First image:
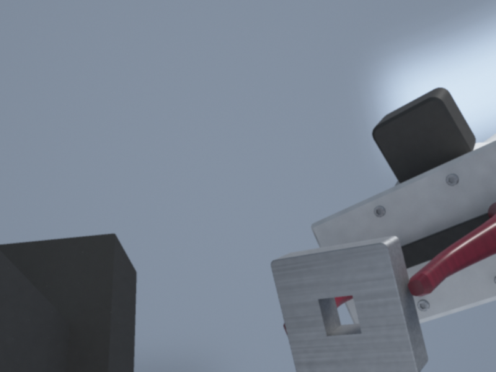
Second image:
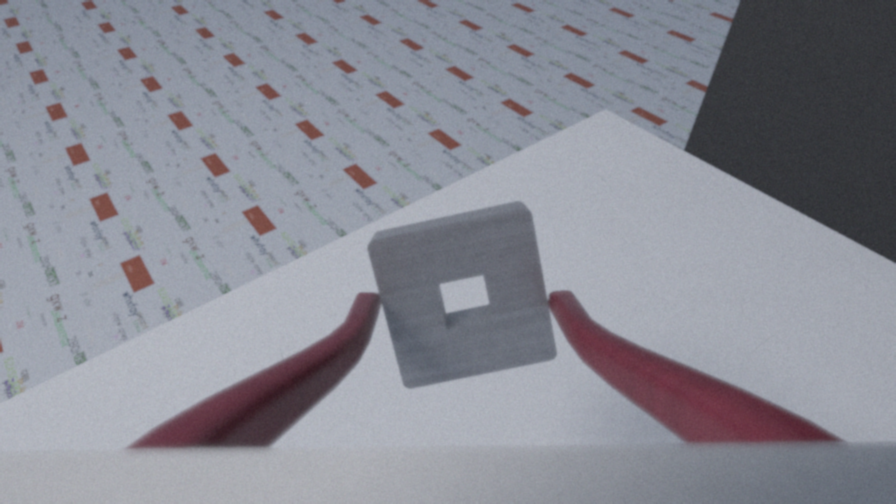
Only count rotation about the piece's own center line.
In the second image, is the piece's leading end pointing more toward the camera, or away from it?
away

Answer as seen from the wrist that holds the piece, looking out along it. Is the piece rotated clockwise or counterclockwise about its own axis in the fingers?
counterclockwise
